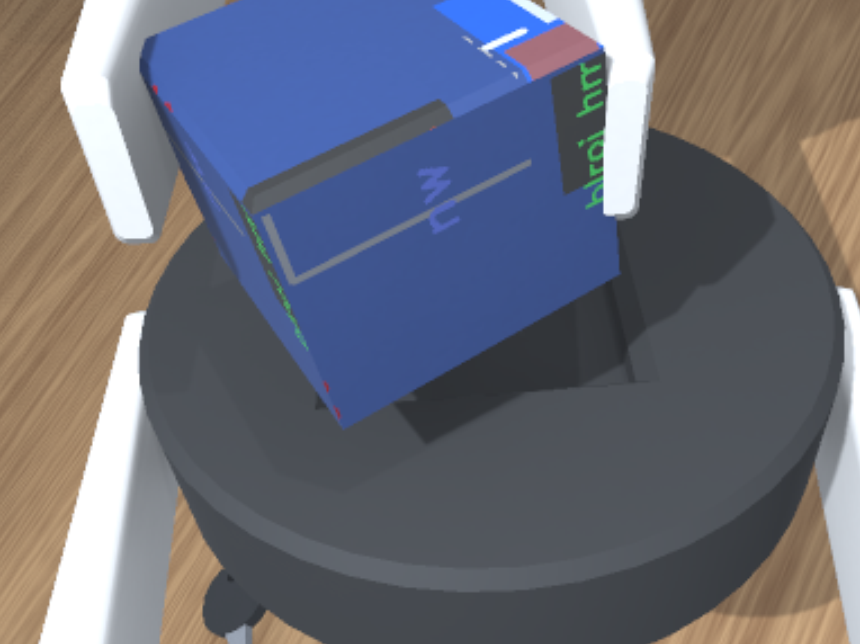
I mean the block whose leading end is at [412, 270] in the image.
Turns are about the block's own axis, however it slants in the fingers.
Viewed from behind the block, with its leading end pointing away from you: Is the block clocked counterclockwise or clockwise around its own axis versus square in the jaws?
Counterclockwise
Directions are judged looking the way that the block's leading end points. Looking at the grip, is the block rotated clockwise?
No
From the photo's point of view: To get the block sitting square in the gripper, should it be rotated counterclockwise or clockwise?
Clockwise
